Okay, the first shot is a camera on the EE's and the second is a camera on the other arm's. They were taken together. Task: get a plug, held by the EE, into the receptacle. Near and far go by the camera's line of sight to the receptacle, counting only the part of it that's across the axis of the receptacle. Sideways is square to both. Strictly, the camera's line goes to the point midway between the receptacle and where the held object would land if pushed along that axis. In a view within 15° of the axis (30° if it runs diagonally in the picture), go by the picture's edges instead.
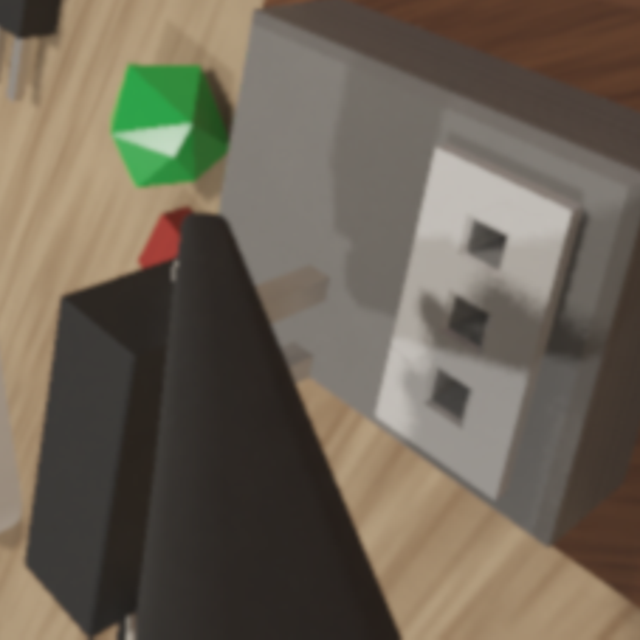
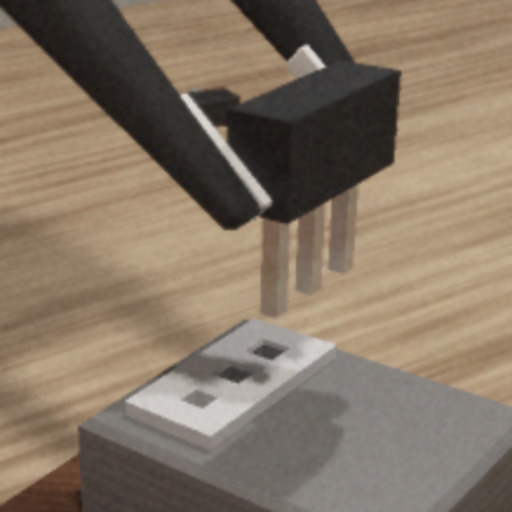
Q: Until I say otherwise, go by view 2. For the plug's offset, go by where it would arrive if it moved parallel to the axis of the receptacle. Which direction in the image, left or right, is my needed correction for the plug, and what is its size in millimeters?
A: Left, 13.8 mm
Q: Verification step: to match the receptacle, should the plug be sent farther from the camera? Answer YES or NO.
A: YES
